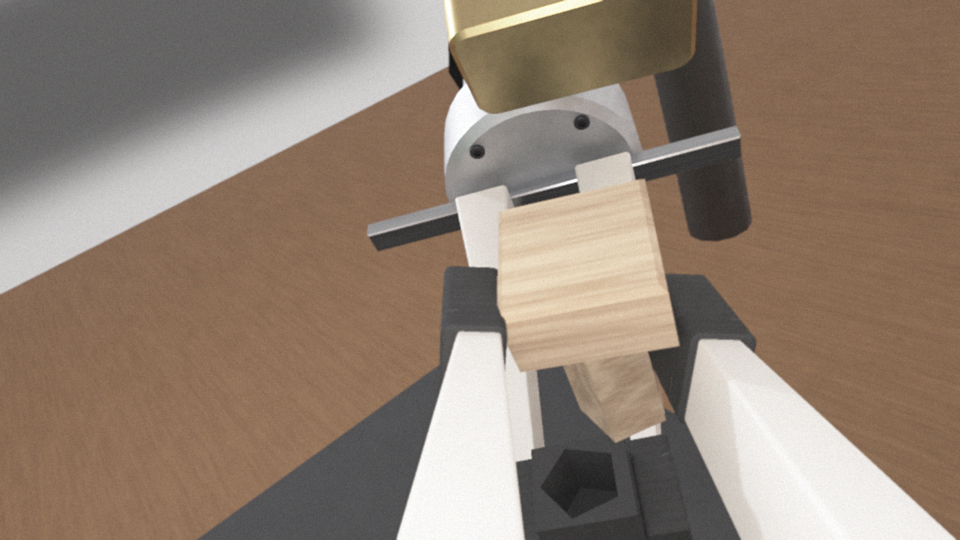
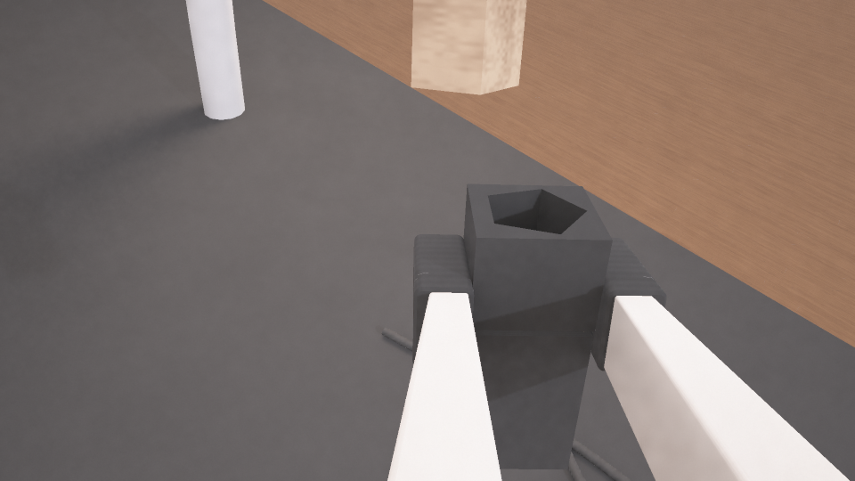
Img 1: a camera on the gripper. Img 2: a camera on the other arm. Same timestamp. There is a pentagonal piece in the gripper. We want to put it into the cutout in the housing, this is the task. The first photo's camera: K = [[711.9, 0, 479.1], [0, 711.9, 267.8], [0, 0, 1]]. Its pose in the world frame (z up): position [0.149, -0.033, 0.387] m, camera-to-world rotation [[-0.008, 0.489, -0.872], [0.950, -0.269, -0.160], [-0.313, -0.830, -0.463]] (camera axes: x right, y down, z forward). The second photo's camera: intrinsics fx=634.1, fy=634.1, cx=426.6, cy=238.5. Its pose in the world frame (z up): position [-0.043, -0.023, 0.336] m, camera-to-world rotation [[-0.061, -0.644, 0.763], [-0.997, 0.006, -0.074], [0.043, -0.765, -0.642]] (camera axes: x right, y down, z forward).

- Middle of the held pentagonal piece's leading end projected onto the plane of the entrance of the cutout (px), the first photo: (643, 463)
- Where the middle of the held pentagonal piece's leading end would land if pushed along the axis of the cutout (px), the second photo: (453, 211)
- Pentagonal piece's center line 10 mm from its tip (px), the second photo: (464, 10)
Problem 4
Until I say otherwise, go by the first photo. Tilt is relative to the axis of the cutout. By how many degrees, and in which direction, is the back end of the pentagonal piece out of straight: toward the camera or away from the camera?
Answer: 5°, toward the camera
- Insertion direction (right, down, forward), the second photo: [-0.03, 0.87, 0.48]
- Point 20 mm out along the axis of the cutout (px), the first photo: (558, 425)
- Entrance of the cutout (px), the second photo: (534, 209)
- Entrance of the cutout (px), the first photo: (580, 480)
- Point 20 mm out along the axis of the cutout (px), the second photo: (549, 90)
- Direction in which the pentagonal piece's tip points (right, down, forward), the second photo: [-0.04, 0.91, 0.41]
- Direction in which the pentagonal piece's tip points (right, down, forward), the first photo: [0.31, 0.66, 0.68]
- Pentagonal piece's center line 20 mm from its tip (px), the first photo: (604, 340)
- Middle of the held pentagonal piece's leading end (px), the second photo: (460, 82)
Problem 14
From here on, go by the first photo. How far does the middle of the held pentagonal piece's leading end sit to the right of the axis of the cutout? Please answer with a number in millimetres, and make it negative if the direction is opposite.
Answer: 14
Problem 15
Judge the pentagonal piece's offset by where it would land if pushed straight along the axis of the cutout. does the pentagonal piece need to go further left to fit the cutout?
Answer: yes
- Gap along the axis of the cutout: 21 mm
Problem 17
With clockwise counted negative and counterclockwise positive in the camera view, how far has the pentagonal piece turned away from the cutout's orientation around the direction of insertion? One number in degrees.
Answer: -3°
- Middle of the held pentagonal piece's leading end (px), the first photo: (625, 402)
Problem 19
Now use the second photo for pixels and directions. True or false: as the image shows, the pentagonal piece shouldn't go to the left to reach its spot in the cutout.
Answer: True
